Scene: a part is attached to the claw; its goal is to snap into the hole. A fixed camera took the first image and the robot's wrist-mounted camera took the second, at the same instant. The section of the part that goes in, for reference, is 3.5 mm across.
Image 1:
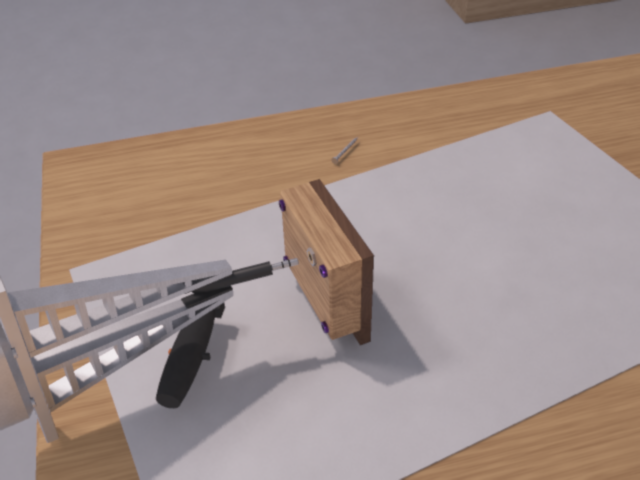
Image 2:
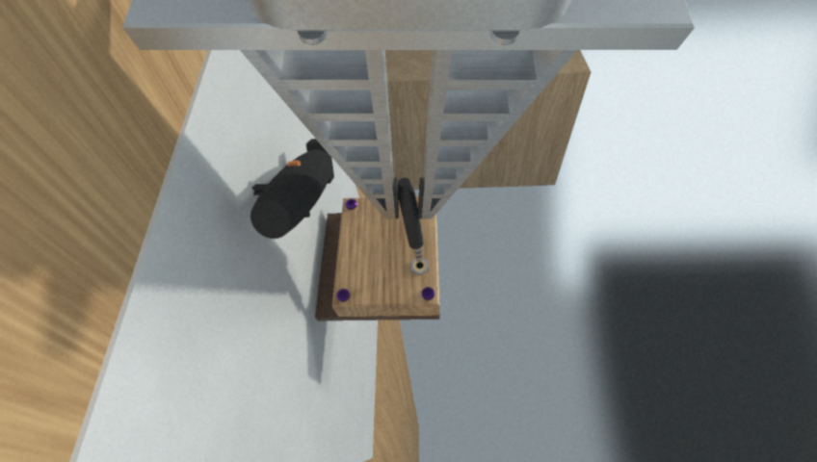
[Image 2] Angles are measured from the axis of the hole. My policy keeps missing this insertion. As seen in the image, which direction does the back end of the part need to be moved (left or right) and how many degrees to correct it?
Right, 3 degrees
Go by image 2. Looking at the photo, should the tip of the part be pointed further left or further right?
It should be pointed further left.
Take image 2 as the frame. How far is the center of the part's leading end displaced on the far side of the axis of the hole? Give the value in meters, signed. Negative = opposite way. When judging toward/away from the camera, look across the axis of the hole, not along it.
0.0001
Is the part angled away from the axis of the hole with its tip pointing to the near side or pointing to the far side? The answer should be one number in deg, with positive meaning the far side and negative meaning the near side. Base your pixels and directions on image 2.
-9
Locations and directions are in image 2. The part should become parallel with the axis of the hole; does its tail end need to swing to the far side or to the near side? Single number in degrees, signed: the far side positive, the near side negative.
-9
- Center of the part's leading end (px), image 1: (298, 260)
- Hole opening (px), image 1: (310, 257)
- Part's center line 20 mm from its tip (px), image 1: (259, 270)
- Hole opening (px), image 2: (419, 265)
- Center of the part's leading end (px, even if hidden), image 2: (419, 259)
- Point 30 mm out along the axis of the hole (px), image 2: (417, 237)
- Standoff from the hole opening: 0.0065 m
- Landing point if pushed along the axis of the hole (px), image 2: (420, 265)
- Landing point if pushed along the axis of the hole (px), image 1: (310, 257)
